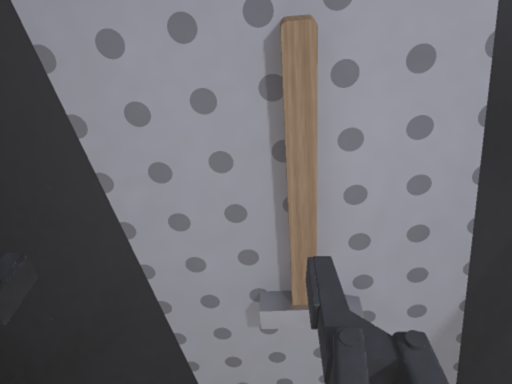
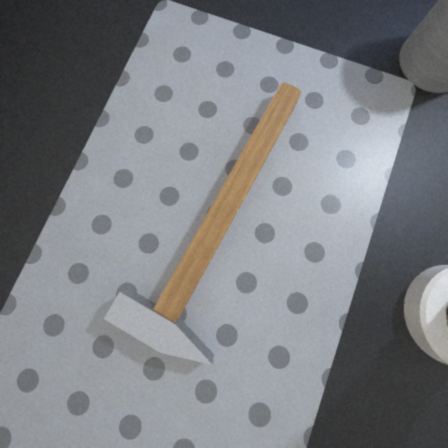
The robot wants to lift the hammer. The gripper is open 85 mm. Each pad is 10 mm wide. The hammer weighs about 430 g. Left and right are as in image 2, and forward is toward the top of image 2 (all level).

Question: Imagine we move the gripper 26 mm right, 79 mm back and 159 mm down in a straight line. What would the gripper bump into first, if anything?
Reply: Nothing
